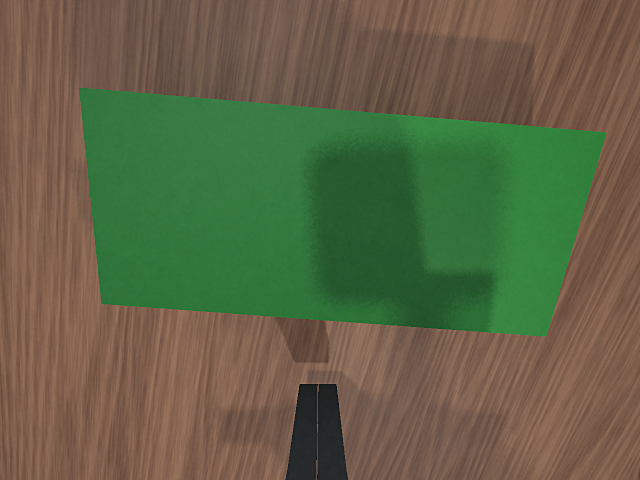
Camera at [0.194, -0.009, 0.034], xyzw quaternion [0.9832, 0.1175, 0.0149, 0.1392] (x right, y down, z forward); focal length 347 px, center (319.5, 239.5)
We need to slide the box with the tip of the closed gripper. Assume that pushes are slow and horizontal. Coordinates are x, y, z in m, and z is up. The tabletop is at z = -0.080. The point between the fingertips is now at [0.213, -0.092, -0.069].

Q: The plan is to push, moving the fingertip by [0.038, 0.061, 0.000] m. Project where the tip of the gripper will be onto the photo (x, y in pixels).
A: [482, 258]

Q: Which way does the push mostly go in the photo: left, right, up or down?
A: right

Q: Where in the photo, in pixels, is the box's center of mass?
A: [333, 212]

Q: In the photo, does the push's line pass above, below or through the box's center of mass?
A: Below it

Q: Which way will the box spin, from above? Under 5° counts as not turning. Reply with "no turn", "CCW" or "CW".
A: CCW

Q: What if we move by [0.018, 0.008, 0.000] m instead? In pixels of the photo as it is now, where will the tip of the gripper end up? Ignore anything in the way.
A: [372, 384]
